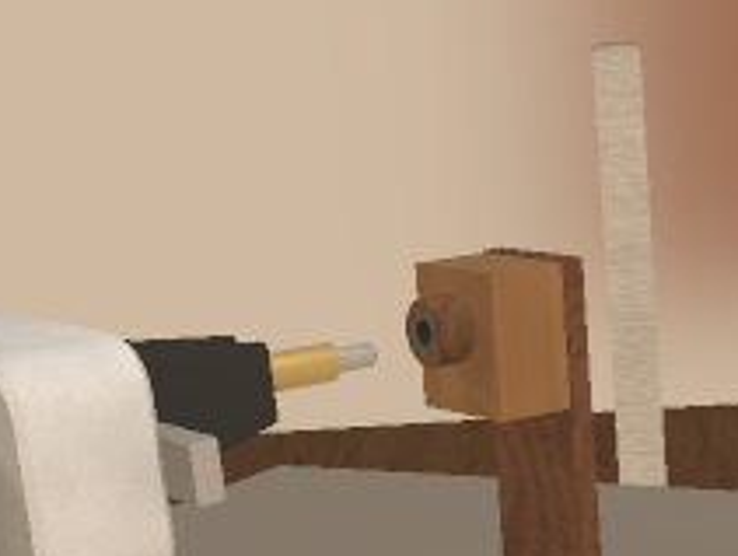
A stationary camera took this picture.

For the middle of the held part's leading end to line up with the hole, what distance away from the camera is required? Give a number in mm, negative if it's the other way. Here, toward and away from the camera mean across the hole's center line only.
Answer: -10.6
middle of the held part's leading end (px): [372, 354]
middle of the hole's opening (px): [424, 333]
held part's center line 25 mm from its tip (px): [275, 371]
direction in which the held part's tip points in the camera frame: [0.80, -0.11, 0.59]
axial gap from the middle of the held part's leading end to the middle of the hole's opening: 7.5 mm
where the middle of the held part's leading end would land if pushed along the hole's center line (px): [401, 348]
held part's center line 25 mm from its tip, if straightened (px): [275, 371]
